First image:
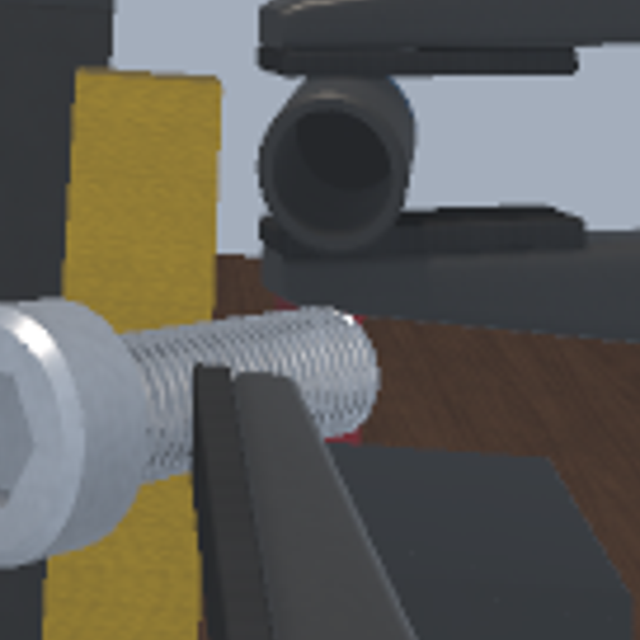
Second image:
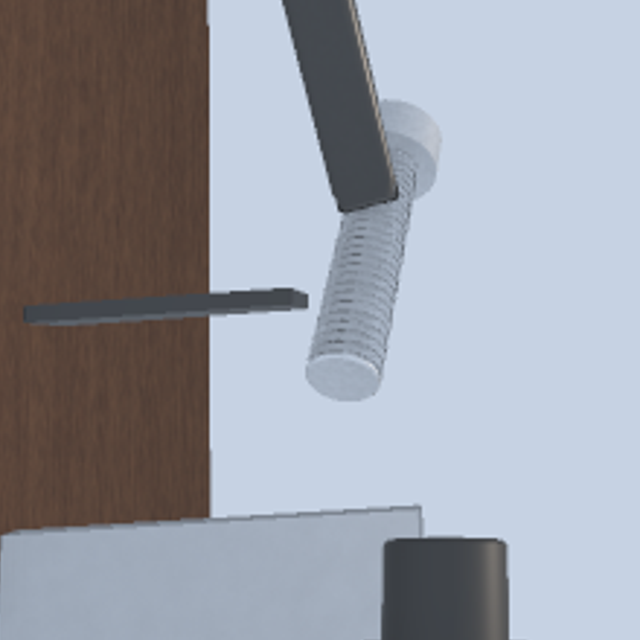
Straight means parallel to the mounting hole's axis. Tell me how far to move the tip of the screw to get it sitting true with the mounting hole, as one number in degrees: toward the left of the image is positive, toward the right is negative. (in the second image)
-7.0°

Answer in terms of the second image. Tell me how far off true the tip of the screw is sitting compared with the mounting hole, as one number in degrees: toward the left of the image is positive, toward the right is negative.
7.0°

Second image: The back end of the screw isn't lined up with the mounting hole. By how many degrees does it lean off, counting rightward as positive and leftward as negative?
+7.0°

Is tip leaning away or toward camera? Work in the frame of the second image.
toward

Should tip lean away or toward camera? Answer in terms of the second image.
away

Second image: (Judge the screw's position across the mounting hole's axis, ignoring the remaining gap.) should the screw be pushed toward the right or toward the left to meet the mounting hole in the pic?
toward the right
